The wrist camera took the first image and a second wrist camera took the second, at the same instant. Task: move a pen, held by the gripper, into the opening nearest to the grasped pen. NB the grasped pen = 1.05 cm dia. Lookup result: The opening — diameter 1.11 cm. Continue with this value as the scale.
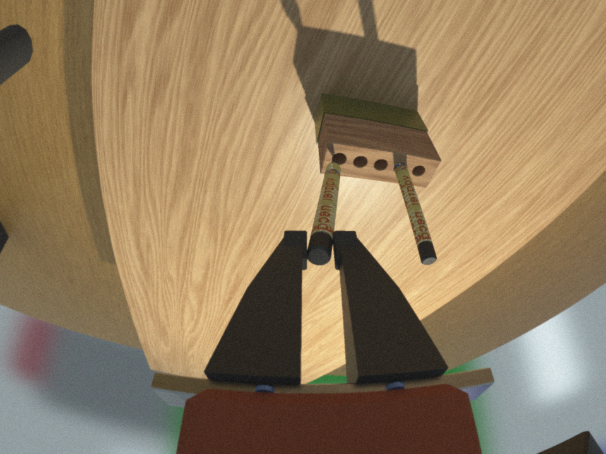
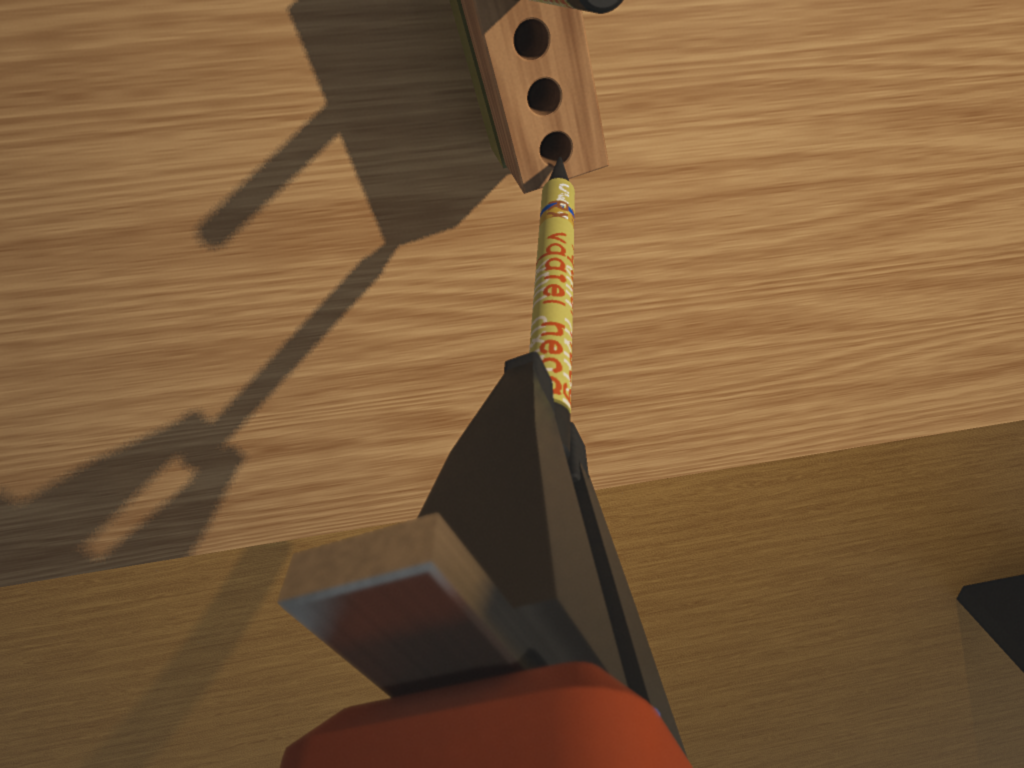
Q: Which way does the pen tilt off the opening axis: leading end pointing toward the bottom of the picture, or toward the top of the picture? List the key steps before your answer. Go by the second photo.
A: Leading end at (559, 158)
50 mm back along its center line: (555, 248)
If it were straight, that would be at (601, 202)
The difference has a component of 47.0 px toward the bottom of the picture
At about 3.47 px/mm, that's 47.0 / 3.47 = 13.5 mm
Its back end leans asin(13.5 / 50) = 16° that way, so its leading end points toward the top of the picture
Answer: up

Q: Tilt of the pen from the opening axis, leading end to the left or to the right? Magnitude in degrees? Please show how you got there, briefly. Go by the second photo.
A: Leading end at (559, 158)
50 mm back along its center line: (555, 248)
If it were straight, that would be at (601, 202)
The difference has a component of 40.5 px to the left
At about 3.45 px/mm, that's 40.5 / 3.45 = 11.7 mm
Its back end leans asin(11.7 / 50) = 14° that way, so its leading end points to the right
Answer: 14 degrees right

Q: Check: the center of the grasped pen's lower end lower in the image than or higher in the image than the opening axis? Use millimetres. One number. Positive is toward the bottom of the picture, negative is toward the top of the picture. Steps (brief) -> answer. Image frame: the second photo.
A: Leading end at (559, 158), opening at (555, 149)
Gap along the axis ≈ 0.3 mm
Pushed straight in, it lands at (559, 158)
Its miss has a component of 8.8 px toward the bottom of the picture
Scale that way ≈ 3.06 px/mm
Offset = 8.8 / 3.06 = 2.9 mm
Answer: +2.9

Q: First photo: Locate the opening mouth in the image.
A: (339, 159)

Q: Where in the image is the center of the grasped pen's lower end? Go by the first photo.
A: (335, 159)

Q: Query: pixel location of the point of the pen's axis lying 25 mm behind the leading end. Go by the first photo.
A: (333, 171)

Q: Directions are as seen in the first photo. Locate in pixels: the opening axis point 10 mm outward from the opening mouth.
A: (340, 167)

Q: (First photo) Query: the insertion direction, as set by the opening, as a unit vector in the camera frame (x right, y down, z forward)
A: [-0.01, -0.77, 0.63]

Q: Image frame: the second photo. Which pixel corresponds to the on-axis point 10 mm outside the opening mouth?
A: (562, 156)

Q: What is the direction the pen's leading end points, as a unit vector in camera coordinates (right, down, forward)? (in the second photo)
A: [0.07, -0.76, 0.65]

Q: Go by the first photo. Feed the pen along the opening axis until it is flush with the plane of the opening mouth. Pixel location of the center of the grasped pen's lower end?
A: (334, 159)

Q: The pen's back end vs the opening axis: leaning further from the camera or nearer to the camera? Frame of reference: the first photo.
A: nearer

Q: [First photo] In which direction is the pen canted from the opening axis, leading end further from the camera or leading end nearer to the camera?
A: further

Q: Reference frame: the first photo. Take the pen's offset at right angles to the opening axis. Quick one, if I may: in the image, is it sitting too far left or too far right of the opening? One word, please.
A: left
